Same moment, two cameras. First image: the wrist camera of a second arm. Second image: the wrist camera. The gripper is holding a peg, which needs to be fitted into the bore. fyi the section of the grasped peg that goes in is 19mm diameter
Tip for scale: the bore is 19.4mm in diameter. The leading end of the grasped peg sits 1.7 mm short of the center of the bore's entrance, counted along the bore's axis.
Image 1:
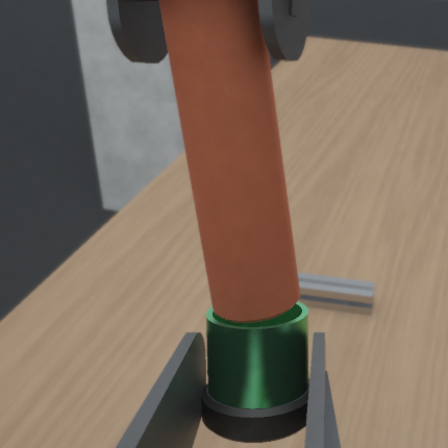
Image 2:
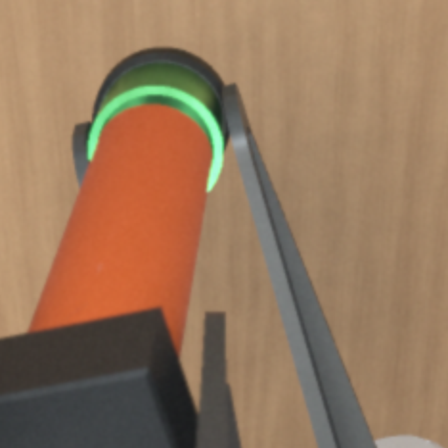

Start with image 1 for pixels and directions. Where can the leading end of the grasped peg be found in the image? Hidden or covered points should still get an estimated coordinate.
(257, 304)
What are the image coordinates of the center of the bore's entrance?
(257, 311)
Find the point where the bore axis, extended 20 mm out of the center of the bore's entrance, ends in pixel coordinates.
(256, 220)
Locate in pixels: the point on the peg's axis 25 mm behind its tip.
(240, 194)
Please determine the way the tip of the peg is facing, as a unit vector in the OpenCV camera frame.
[0.11, 0.95, 0.28]
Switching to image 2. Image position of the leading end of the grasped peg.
(154, 154)
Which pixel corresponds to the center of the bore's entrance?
(155, 151)
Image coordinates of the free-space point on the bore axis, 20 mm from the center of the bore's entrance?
(146, 192)
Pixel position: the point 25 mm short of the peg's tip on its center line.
(133, 235)
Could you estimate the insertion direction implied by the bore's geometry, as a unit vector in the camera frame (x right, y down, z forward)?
[0.01, -0.21, 0.98]
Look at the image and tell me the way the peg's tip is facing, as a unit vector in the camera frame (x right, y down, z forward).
[0.07, -0.38, 0.92]
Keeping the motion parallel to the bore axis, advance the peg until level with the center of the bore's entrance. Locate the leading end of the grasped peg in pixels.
(155, 151)
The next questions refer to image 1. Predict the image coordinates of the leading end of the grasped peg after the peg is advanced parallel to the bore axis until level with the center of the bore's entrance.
(257, 311)
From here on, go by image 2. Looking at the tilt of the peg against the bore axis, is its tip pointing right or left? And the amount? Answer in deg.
Right, 1°
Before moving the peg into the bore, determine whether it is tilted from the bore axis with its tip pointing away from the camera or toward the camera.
Toward
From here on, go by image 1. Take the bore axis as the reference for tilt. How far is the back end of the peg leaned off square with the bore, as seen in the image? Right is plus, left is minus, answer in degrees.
-7°
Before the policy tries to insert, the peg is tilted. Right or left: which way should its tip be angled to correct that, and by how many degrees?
Left, 7 degrees
